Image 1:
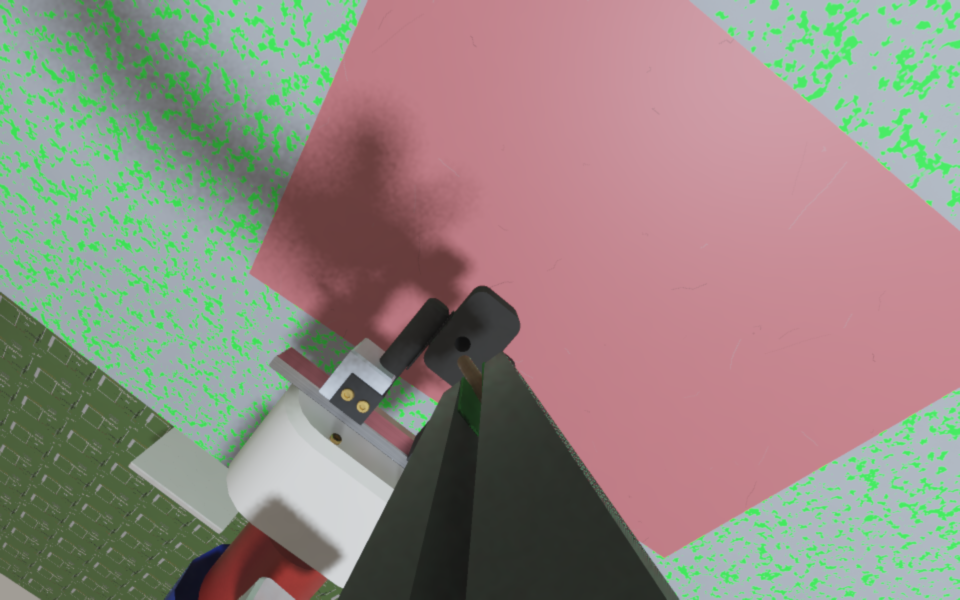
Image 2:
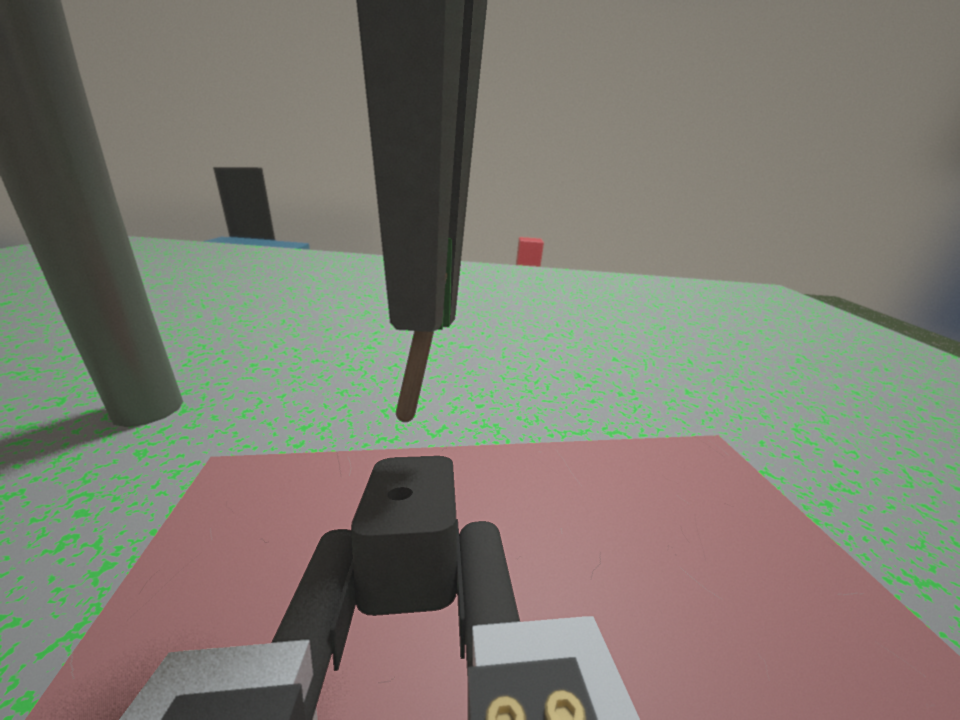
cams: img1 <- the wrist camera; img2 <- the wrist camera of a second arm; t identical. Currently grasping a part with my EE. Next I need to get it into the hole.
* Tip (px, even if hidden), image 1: [462, 360]
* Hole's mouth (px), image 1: [462, 344]
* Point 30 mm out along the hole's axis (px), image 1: [456, 368]
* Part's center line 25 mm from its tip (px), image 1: [481, 387]
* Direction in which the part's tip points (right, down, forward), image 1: [-0.25, -0.19, 0.95]
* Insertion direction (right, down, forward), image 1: [0.02, -0.16, 0.99]
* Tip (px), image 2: [403, 422]
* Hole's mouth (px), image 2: [400, 493]
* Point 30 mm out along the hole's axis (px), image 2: [395, 377]
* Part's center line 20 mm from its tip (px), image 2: [421, 342]
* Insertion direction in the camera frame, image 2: [0.00, 0.98, 0.17]
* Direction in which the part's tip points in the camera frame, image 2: [-0.22, 0.98, 0.00]
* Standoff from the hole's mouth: 18.8 mm
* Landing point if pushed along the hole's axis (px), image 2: [405, 492]
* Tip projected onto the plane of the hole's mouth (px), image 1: [466, 345]

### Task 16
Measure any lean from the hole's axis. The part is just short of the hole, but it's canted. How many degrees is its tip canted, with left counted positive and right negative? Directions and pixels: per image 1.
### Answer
+16°

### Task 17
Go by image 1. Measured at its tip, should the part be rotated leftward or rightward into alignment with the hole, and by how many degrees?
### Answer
Rightward, 16°

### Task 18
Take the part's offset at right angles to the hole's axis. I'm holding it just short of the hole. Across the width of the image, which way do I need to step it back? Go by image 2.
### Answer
To the left.

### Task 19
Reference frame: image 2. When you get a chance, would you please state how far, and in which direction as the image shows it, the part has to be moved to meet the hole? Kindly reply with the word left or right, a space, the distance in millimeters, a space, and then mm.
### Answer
left 1.4 mm
